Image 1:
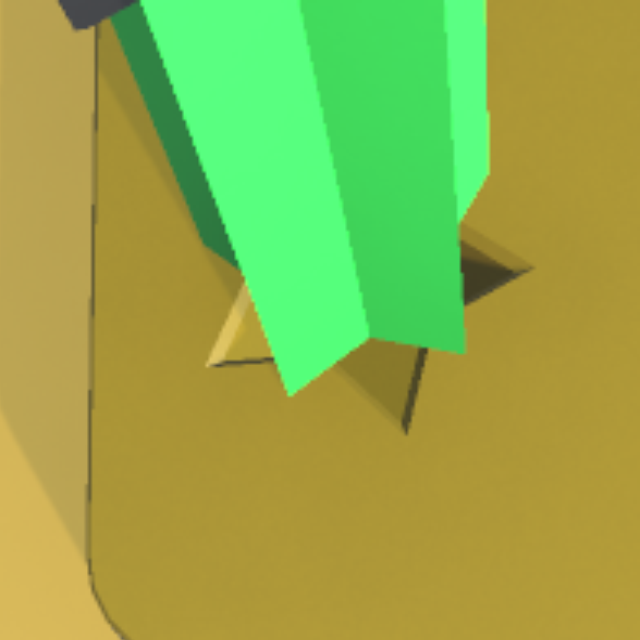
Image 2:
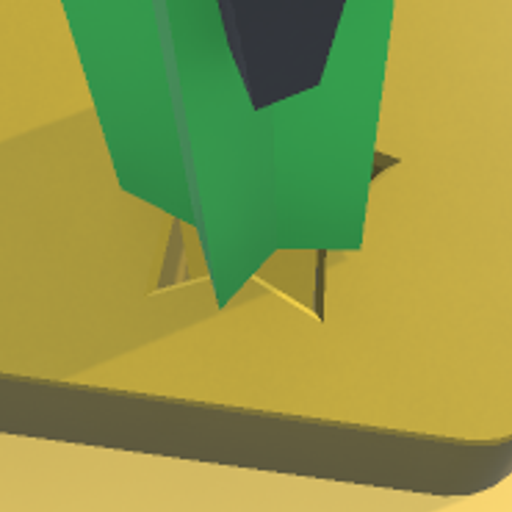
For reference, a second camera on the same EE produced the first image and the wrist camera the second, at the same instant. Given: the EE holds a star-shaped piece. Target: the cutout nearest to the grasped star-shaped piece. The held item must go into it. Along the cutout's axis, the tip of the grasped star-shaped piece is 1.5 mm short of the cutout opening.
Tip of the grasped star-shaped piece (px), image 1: [353, 255]
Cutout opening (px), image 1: [353, 263]
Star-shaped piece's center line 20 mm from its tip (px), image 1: [323, 114]
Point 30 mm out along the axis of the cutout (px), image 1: [340, 35]
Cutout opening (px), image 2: [250, 186]
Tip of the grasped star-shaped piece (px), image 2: [250, 178]
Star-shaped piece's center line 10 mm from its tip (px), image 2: [246, 128]
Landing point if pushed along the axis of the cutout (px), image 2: [250, 186]
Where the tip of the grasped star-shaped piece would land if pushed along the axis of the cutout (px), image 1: [353, 263]
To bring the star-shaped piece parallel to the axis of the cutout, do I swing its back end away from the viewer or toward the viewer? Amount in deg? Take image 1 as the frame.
0°
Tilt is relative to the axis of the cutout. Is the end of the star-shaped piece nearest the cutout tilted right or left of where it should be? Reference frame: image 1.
right
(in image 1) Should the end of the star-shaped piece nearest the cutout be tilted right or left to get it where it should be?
left
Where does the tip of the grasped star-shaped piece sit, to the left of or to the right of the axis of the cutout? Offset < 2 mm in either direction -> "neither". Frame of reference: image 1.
neither
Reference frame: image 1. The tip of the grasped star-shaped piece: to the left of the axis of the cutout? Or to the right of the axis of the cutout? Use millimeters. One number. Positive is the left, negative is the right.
0.0
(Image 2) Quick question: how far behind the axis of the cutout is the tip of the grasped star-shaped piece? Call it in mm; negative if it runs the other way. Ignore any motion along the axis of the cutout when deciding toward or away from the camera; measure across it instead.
0.0
